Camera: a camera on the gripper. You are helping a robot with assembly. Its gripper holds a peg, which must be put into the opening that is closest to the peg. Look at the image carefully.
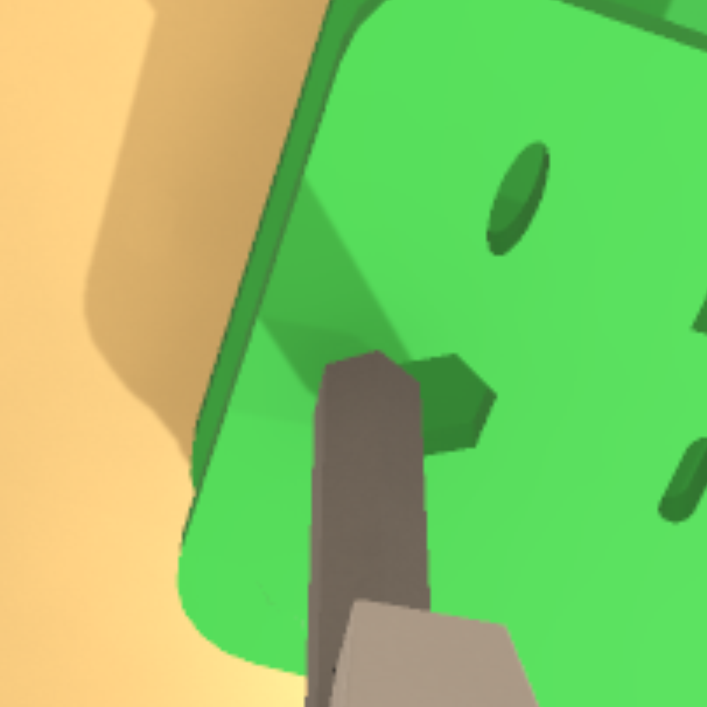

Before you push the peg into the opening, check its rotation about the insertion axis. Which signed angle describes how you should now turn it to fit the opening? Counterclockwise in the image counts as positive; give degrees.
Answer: -6°
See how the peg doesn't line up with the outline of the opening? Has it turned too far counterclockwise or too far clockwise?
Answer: counterclockwise
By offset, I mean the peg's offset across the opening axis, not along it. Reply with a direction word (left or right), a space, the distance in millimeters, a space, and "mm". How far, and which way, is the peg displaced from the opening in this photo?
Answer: left 6.5 mm
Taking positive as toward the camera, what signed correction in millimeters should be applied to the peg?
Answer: -2.4 mm
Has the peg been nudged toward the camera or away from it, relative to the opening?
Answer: Toward it
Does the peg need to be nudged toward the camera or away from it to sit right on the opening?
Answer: Away from it
